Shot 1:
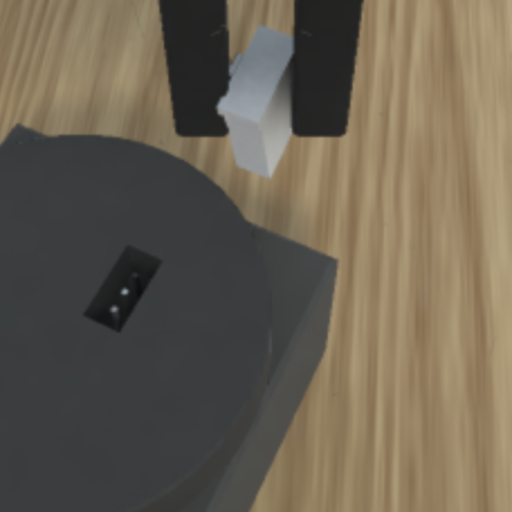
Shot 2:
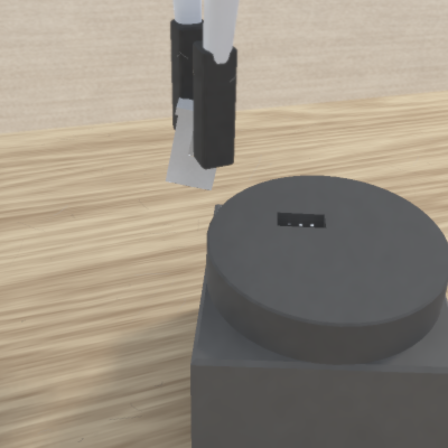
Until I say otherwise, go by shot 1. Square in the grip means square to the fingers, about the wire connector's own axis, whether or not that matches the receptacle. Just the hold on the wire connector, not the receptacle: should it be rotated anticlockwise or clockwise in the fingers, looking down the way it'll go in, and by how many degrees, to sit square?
Anticlockwise, 24.6°
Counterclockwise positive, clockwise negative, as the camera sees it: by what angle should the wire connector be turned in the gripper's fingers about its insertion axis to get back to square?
24.6°
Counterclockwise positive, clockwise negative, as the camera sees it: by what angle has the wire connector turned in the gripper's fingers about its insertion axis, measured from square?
-24.6°
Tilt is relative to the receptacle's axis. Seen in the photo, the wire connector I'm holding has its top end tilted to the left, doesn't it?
Yes
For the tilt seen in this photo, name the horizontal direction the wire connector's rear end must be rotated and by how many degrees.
Right, 5.6°
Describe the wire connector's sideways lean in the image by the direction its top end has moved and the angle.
Left, 5.6°
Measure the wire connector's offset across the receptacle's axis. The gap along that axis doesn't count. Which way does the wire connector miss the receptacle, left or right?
right
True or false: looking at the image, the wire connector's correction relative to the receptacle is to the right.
False
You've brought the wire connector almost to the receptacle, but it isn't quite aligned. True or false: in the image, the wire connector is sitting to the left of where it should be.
False
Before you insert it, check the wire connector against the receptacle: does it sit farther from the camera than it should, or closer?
Farther
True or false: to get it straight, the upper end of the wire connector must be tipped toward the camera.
False
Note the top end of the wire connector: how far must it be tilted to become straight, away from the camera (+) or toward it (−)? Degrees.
9.3°
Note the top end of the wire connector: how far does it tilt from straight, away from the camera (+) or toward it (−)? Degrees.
-9.3°
